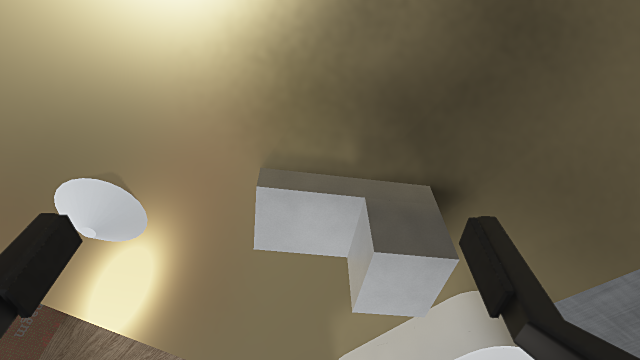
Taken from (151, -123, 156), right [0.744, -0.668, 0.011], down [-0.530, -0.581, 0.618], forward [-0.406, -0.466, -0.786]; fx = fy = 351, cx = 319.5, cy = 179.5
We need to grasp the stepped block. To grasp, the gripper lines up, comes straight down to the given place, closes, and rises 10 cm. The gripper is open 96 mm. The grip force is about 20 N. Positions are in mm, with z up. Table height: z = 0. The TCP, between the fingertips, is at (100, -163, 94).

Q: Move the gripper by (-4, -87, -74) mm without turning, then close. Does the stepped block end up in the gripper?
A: Yes.
